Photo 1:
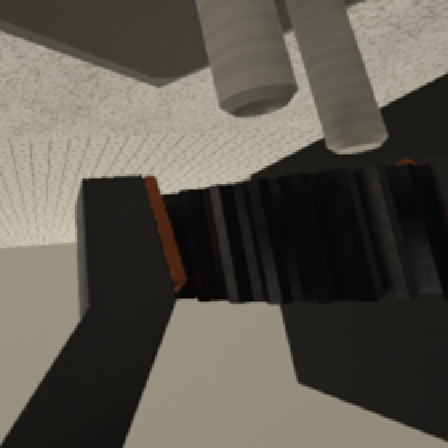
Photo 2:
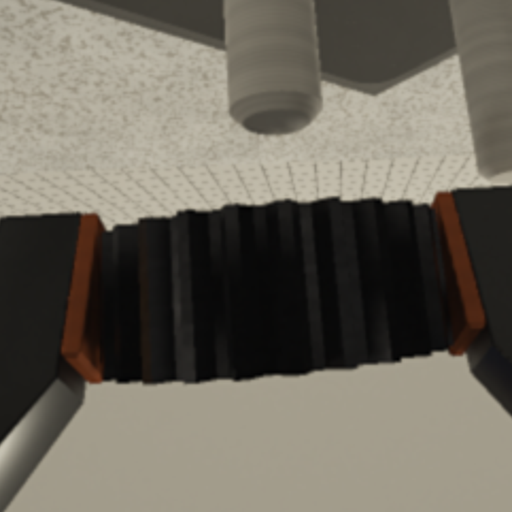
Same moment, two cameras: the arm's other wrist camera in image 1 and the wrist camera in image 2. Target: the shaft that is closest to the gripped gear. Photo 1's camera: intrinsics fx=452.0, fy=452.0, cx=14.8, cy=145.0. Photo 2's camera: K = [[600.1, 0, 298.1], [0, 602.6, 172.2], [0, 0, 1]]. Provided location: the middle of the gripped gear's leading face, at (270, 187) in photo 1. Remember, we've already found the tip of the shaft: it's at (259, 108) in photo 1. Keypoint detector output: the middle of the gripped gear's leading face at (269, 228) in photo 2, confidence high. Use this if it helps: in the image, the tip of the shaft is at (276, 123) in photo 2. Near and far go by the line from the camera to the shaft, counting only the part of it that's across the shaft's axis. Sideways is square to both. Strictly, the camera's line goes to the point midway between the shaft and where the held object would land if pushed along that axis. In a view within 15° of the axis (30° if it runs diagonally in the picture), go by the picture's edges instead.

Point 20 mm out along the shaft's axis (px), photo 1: (291, 237)
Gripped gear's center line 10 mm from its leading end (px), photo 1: (284, 256)
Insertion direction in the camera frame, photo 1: [-0.07, -0.95, 0.29]
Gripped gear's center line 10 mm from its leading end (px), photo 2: (276, 320)
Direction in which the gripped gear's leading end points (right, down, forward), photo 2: [-0.09, -0.97, 0.21]
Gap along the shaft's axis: 12.6 mm
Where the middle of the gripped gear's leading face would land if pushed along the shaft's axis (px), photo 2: (263, 122)
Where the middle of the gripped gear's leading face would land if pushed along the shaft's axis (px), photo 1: (251, 108)

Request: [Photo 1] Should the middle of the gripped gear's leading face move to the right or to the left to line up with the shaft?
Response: Right

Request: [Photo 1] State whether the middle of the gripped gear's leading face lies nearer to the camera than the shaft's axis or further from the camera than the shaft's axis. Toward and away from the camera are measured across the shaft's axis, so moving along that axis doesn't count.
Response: Nearer

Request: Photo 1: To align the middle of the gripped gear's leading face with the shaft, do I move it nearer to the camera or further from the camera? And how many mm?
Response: Further, 1.1 mm

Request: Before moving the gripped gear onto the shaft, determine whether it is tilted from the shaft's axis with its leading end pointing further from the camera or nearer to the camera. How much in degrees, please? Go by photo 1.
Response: Nearer, 5 degrees

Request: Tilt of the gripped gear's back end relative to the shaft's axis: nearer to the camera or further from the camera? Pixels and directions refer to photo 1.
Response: Further

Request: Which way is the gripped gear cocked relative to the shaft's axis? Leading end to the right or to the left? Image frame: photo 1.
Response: Right

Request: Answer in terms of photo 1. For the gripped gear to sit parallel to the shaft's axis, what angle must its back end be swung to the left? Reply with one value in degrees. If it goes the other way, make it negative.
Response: -2
